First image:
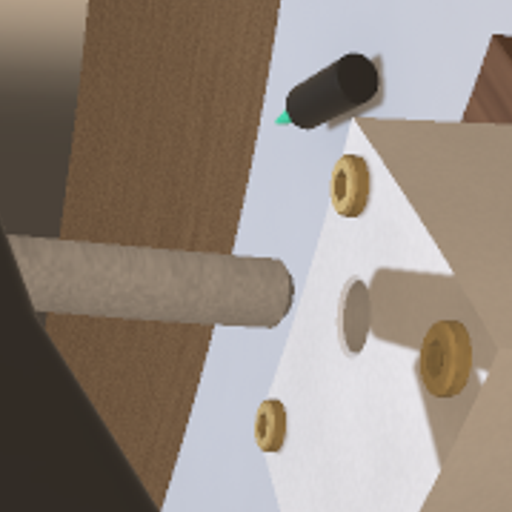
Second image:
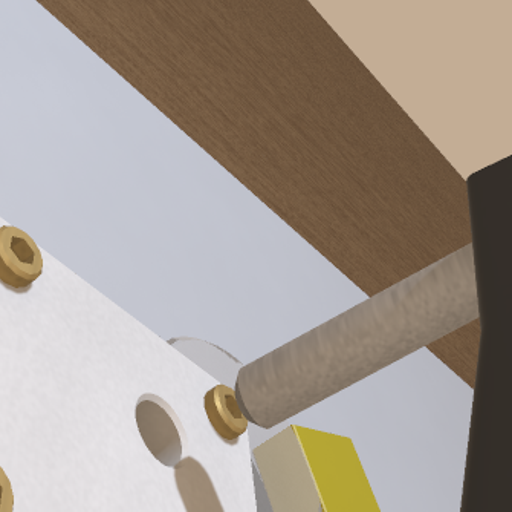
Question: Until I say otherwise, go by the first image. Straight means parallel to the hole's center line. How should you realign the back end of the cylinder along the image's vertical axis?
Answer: Tilt it down
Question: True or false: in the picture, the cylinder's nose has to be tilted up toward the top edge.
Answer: True
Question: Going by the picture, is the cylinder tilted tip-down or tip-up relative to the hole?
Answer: tip-down
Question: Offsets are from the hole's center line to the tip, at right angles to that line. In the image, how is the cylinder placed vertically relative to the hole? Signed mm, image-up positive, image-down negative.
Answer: +2.3 mm
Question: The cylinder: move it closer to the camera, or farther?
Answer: Farther
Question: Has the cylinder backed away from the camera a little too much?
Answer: No
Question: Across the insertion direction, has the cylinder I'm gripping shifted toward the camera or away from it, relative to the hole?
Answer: It has shifted toward the camera.
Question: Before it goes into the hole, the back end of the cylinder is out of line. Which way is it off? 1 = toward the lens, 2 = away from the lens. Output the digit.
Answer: 1
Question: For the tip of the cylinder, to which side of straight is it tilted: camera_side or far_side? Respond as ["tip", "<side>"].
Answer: ["tip", "far_side"]
